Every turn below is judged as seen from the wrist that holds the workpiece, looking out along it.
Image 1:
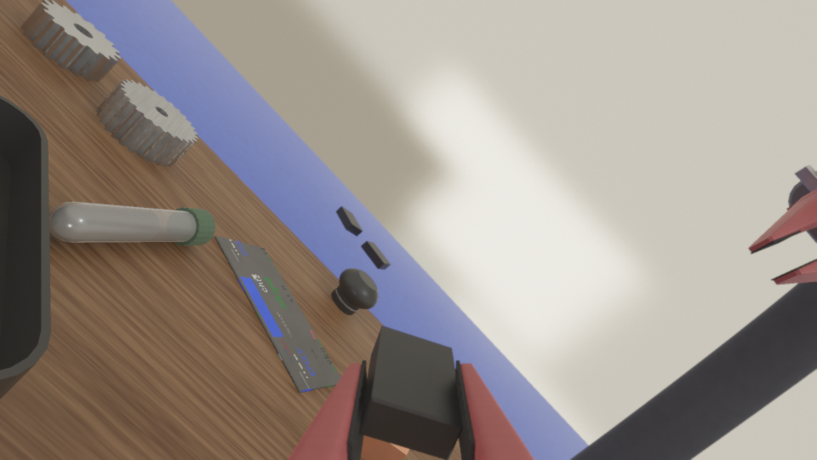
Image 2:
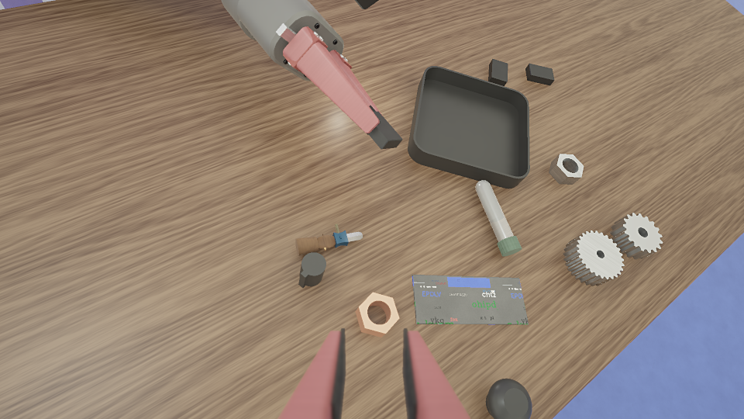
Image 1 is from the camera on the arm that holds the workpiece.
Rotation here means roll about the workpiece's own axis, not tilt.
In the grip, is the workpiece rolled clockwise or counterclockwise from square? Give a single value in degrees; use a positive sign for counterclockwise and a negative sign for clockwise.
-19.4

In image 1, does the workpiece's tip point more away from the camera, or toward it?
away

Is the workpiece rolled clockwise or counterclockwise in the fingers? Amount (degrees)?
19.4° clockwise
